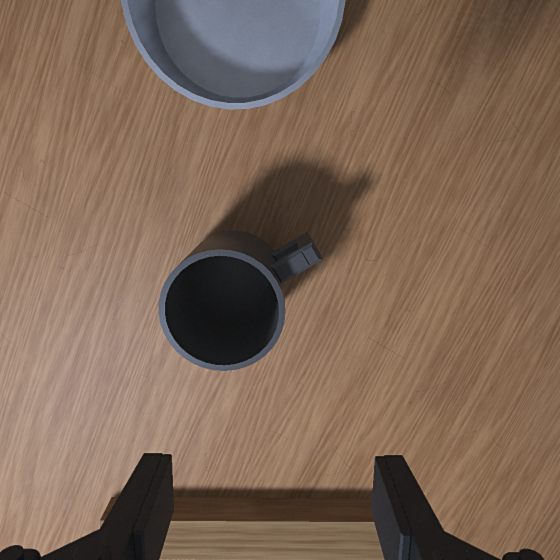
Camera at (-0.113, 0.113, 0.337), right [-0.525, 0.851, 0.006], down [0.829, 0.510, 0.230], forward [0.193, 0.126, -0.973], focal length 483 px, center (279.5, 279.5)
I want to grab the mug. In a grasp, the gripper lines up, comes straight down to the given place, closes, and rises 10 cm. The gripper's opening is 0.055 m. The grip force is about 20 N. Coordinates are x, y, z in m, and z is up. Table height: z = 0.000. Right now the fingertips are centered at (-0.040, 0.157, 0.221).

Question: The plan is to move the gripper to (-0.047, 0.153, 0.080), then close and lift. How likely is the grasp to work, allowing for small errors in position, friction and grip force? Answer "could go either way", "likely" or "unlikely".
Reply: could go either way

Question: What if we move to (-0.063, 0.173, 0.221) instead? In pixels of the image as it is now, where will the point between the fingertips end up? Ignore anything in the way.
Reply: (370, 447)

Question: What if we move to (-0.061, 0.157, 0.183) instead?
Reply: (305, 367)

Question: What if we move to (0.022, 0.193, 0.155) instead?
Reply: (271, 529)
